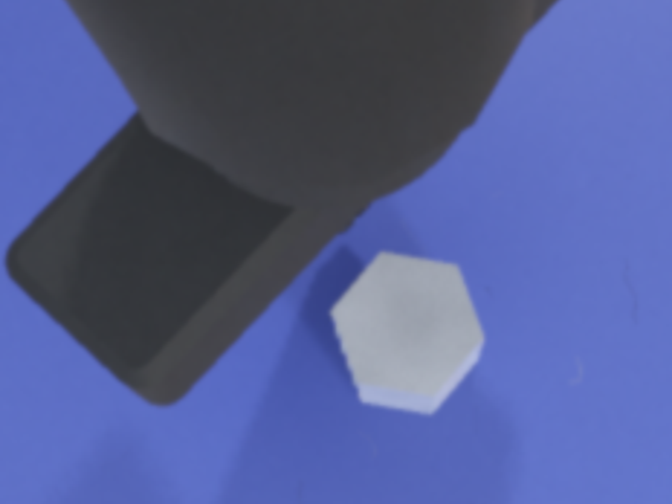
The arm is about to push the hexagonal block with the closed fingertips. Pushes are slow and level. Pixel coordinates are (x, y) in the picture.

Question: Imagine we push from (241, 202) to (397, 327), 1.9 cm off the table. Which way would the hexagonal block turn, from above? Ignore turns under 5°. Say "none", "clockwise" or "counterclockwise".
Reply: none
